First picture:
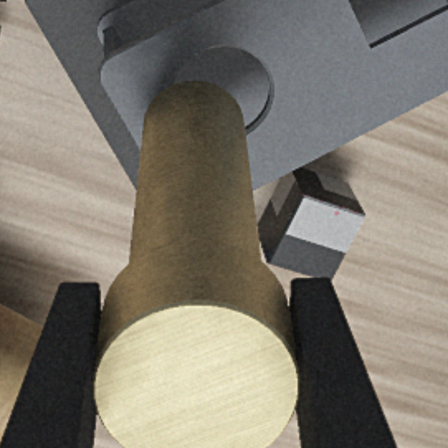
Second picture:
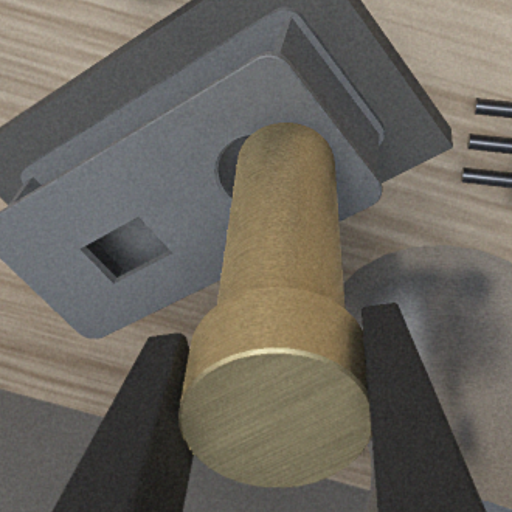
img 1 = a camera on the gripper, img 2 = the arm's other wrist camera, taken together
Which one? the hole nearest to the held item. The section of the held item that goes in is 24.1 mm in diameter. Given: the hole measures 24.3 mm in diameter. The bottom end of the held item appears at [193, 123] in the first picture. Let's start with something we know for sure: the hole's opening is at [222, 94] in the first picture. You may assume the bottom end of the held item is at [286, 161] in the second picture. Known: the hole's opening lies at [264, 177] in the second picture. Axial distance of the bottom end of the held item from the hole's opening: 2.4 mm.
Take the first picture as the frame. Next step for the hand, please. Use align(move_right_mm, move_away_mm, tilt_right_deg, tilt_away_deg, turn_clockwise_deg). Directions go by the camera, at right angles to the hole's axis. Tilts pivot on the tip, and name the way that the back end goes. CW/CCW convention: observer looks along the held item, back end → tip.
align(8.5, -3.7, 7, 1, 0)
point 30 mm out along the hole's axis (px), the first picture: [245, 160]
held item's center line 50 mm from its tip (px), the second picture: [281, 301]
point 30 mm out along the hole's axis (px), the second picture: [242, 255]
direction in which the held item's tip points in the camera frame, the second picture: [-0.01, -0.44, 0.90]
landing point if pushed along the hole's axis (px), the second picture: [287, 156]
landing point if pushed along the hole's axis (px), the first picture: [192, 118]
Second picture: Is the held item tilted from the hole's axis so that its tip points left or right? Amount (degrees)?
left, 6 degrees
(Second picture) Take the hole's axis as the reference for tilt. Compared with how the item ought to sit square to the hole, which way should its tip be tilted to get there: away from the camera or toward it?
Toward it
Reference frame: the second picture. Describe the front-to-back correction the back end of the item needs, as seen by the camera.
Leaning away from the camera
